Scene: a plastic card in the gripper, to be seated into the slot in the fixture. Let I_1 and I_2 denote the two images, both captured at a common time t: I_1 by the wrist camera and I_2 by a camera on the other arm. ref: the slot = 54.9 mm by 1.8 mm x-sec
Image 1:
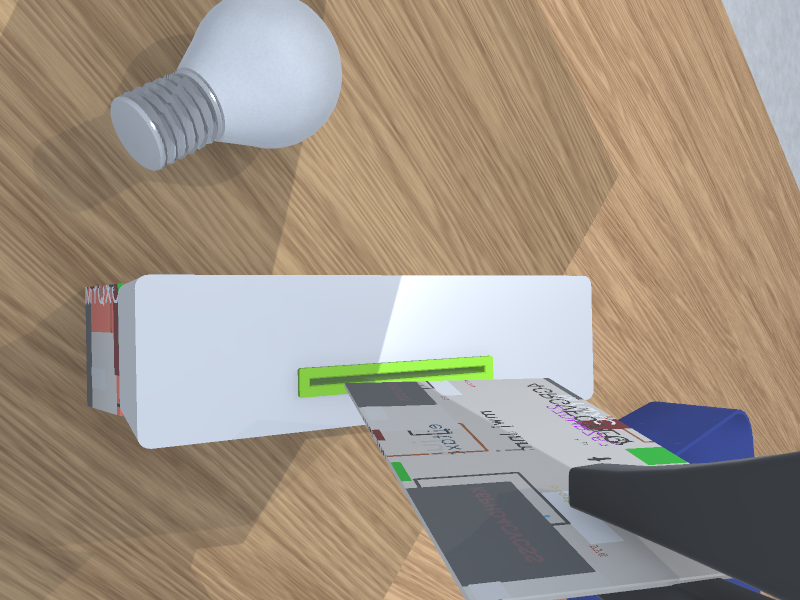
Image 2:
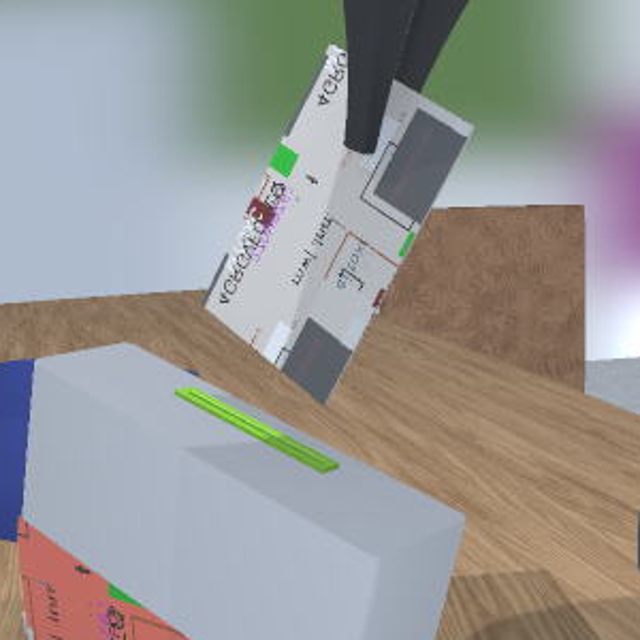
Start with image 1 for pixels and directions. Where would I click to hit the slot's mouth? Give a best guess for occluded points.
(403,375)

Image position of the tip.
(450,382)

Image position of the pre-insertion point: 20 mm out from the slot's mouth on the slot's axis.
(440,382)

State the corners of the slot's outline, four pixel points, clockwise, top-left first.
(312,378), (483,366), (483,372), (312,385)

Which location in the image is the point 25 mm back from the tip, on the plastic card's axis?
(488,416)

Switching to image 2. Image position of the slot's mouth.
(253,425)

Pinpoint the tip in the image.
(260,353)

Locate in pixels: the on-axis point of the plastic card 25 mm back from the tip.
(298,277)

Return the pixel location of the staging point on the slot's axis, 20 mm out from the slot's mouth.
(264,361)

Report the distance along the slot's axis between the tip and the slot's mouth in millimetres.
21.8 mm

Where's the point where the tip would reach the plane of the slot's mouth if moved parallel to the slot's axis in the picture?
(248,423)

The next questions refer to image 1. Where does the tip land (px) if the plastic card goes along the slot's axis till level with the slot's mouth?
(409,374)

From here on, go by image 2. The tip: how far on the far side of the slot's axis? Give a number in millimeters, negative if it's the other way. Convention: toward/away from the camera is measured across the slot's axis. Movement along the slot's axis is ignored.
1.1

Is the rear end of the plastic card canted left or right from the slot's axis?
Right

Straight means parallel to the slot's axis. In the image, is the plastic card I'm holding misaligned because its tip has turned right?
No

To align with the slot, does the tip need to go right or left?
Right
